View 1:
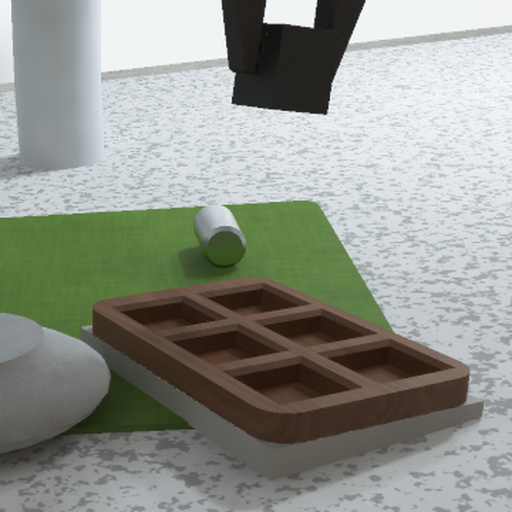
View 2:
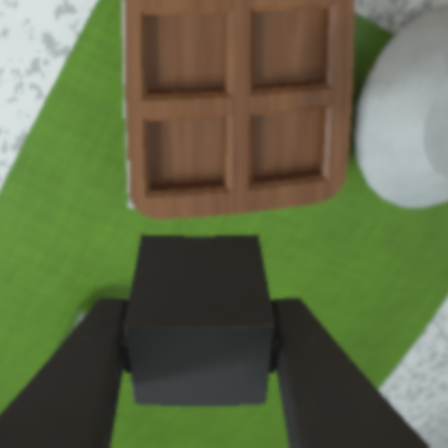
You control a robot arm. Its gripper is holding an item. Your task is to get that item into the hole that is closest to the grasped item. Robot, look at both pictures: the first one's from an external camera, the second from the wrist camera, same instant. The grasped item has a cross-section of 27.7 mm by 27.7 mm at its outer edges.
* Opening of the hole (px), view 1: [253, 298]
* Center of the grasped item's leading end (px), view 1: [278, 109]
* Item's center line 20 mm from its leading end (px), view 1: [286, 59]
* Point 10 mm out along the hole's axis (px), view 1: [254, 276]
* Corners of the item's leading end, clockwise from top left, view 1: [232, 104], [285, 109], [325, 115], [271, 109]
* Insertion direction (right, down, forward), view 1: [0.01, 0.94, 0.34]
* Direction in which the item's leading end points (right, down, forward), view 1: [-0.11, 0.97, 0.23]
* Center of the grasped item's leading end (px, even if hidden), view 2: [199, 276]
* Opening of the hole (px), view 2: [188, 157]
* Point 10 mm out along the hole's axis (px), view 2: [192, 167]
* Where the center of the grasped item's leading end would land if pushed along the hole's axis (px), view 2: [169, 158]
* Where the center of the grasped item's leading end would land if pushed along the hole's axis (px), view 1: [268, 296]

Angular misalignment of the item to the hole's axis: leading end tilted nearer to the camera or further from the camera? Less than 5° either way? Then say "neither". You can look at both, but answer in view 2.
neither

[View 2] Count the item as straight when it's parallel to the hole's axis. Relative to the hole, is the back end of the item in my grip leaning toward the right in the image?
No

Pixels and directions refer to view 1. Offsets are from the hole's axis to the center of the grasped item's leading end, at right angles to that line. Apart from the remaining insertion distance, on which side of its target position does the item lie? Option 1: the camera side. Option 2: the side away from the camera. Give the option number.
2

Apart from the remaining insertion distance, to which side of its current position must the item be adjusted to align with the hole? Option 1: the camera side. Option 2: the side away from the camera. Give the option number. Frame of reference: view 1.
1
